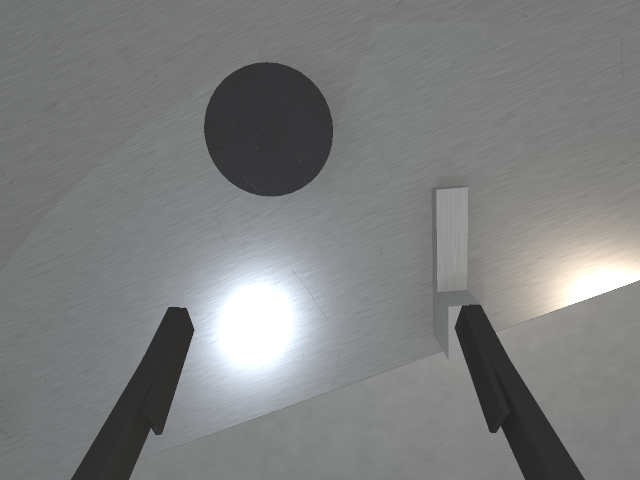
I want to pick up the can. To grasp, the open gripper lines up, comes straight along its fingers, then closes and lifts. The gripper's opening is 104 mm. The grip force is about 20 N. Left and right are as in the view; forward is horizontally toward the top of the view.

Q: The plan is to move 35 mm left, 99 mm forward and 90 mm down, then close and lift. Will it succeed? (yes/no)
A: no
